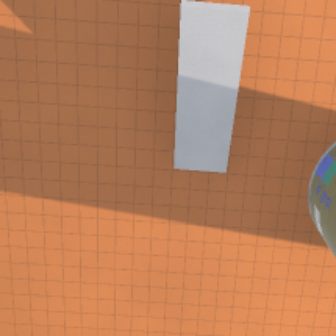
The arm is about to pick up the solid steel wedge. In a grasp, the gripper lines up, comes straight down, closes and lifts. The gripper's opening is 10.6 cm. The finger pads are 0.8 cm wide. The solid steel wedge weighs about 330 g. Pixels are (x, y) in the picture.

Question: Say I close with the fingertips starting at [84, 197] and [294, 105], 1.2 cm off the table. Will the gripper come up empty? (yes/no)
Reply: yes
